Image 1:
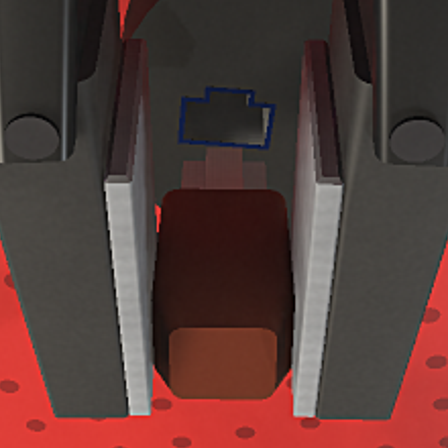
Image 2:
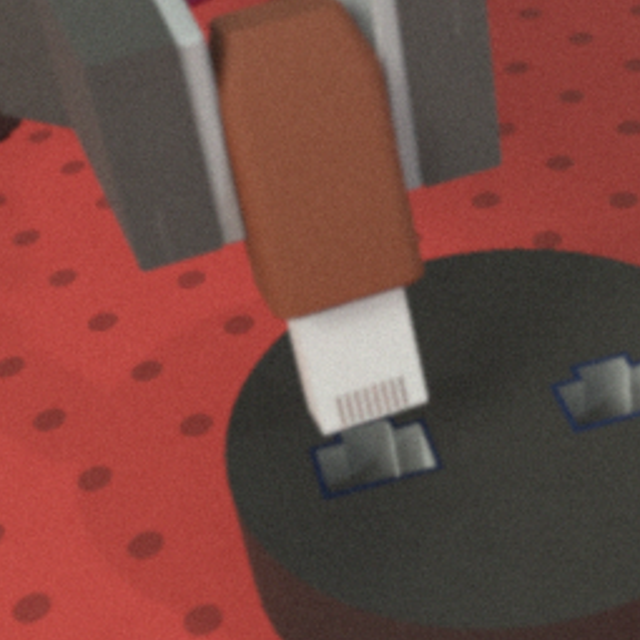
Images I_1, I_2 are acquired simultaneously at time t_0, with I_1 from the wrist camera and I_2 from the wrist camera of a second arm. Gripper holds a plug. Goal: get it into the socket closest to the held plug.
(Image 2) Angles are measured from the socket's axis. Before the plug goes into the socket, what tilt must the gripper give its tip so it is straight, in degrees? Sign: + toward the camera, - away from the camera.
-13°
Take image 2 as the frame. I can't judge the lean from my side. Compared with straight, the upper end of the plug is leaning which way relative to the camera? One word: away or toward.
away
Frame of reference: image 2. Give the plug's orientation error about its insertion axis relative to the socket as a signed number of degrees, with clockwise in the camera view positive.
-5°
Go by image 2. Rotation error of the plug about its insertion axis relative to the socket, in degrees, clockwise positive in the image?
-5
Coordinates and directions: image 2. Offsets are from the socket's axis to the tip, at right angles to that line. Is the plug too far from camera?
No
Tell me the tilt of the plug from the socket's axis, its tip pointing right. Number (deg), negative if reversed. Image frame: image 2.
3
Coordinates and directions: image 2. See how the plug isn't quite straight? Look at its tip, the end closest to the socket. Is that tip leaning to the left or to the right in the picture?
Right
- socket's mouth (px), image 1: (226, 123)
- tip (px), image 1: (224, 180)
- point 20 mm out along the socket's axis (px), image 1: (225, 212)
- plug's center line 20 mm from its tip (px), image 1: (223, 251)
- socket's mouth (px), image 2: (375, 458)
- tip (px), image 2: (368, 406)
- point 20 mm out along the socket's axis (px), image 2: (349, 320)
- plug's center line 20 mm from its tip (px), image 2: (328, 238)
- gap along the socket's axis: 10.2 mm
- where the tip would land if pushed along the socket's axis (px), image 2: (380, 474)
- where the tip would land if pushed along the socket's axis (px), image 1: (224, 137)
